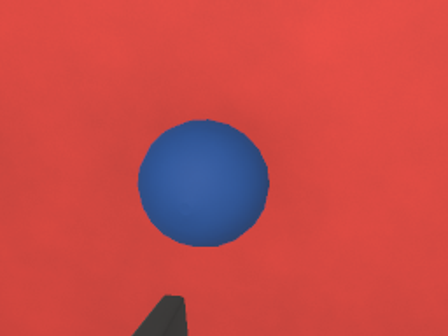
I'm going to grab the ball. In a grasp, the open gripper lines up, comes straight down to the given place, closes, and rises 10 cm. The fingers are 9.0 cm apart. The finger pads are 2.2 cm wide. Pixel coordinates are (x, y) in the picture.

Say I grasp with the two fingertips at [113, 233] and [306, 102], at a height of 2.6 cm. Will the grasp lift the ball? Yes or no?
Yes
